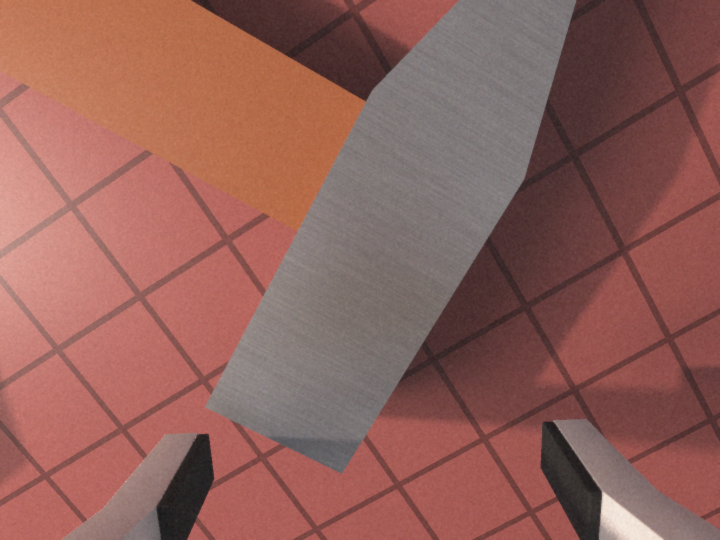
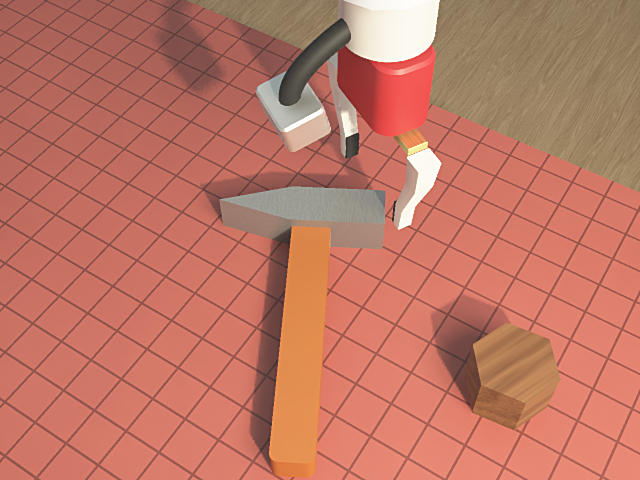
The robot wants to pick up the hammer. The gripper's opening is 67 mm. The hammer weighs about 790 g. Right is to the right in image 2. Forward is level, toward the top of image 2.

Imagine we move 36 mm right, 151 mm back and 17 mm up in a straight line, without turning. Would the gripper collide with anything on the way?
No
